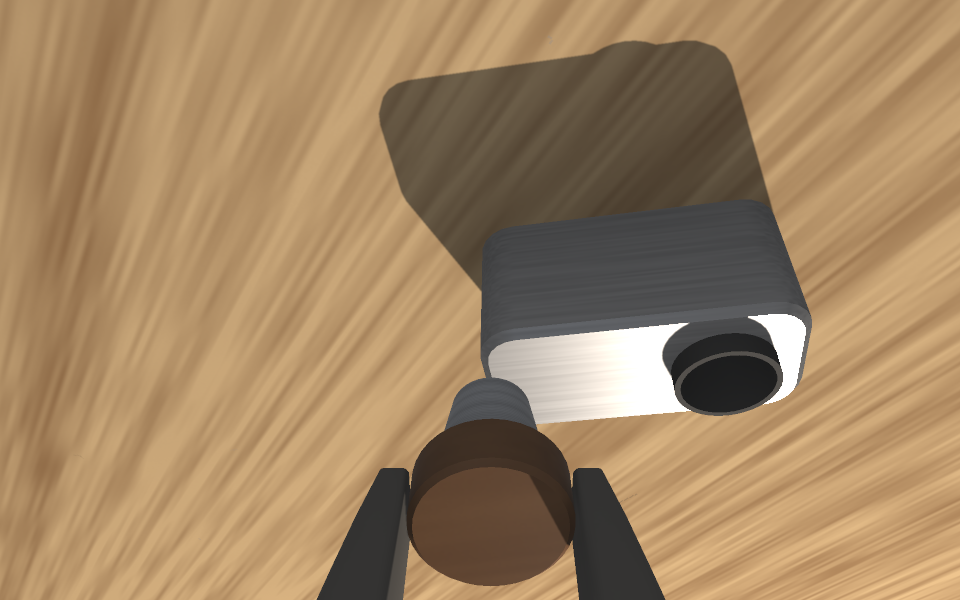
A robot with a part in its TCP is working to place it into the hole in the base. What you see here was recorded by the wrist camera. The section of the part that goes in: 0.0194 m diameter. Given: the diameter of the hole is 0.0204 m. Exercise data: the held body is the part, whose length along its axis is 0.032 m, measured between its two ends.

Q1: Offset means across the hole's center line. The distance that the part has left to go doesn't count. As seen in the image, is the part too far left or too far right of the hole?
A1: Too far left
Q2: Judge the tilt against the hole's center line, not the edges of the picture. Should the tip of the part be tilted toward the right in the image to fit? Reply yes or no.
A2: yes
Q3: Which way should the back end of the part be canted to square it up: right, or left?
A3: It should be canted left.
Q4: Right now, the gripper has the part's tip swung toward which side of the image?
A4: Left
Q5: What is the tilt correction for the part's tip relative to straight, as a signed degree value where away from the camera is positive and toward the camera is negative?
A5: -18.8°
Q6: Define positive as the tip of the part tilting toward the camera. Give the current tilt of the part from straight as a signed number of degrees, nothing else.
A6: -18.8
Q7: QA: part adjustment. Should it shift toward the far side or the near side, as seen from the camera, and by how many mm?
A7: Far side, 19 mm
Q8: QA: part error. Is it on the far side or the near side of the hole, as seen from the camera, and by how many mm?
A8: Near side, 19 mm
